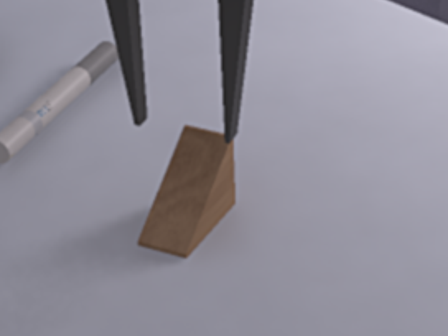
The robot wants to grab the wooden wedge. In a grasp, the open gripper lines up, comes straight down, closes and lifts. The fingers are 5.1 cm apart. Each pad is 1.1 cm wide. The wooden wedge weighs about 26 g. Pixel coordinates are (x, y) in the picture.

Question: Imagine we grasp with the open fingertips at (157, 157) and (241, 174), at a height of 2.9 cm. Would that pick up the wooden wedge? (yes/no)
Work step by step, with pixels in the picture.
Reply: Way in: clear.
The fingers overlap it by 1.1 cm from their tips.
Width at the pads: 3.0 cm
Once gripped, the pads press on it head-on.
Weight: about 26 g
Center of mass: (194, 193), 0.7 cm horizontally from the middle of where it's gripped
The pads can hold that.
Answer: yes
